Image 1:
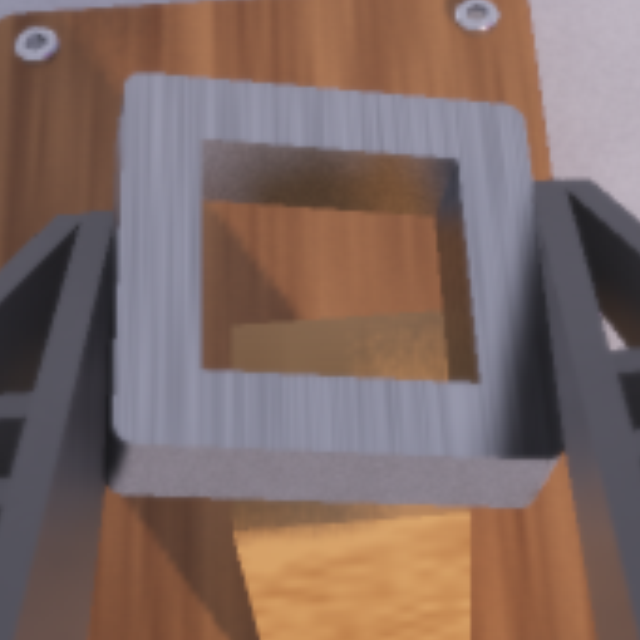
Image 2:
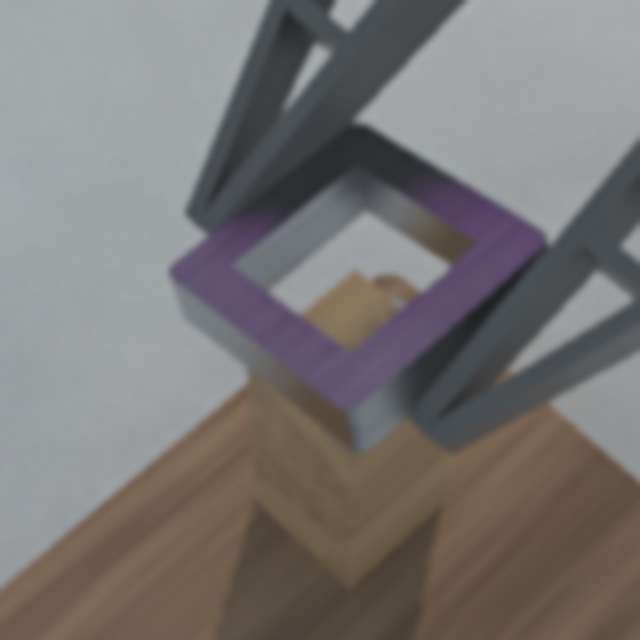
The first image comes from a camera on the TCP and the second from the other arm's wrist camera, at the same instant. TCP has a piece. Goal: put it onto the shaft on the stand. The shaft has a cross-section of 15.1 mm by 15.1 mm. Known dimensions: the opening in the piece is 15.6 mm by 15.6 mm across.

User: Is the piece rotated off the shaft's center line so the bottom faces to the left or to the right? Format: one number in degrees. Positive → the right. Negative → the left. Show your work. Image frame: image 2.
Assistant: Bottom at (364, 299)
10 mm back along its center line: (347, 226)
If it were straight, that would be at (367, 241)
The difference has a component of 21.3 px to the left
At about 11.57 px/mm, that's 21.3 / 11.57 = 1.8 mm
Its rear end leans asin(1.8 / 10) = 10° that way, so its bottom points to the right
Final answer: +10
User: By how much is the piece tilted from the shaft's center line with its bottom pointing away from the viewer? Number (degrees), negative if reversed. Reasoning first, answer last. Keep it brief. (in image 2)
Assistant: If it were straight, the piece would be seen about 31° from end-on
It's seen about 41° from end-on
Its rear end leans 41 - 31 = 10° away from the viewer, so its bottom points toward the viewer
Final answer: -10
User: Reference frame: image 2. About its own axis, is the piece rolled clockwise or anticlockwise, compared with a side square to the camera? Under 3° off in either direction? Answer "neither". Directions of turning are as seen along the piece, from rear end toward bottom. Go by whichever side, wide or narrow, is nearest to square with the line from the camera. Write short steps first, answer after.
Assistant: Across its bottom, its midline runs from (265, 383) to (458, 220)
Square to the camera, that would run from (232, 331) to (498, 268)
So it's rolled about 34° anticlockwise
Final answer: anticlockwise
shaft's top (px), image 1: (346, 416)
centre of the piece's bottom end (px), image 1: (317, 314)
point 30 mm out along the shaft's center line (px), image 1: (313, 148)
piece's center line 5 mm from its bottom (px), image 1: (333, 269)
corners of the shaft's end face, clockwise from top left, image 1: (230, 325), (451, 309), (469, 512), (232, 531)
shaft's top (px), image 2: (354, 361)
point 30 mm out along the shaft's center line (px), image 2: (361, 188)
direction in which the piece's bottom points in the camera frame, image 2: [0.21, 0.68, 0.70]
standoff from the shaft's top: 13.1 mm
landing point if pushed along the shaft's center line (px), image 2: (361, 367)
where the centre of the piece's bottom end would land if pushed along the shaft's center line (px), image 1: (331, 416)
